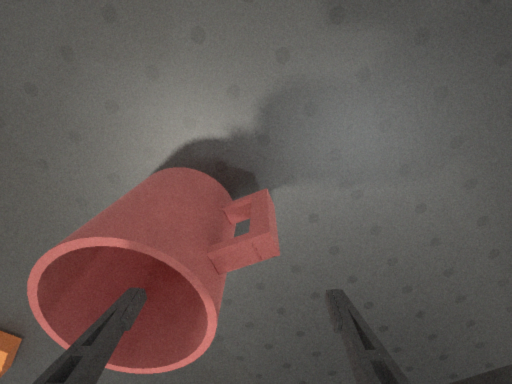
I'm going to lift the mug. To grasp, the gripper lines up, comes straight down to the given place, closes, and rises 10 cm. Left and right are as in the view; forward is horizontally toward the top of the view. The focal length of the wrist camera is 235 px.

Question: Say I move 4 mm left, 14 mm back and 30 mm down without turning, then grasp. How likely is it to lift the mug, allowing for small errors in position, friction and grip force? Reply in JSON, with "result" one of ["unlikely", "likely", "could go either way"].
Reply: {"result": "likely"}

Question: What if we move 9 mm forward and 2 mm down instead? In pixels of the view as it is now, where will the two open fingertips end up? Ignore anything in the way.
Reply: (145, 271) and (326, 272)

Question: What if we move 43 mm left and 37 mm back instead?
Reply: (68, 352) and (220, 354)
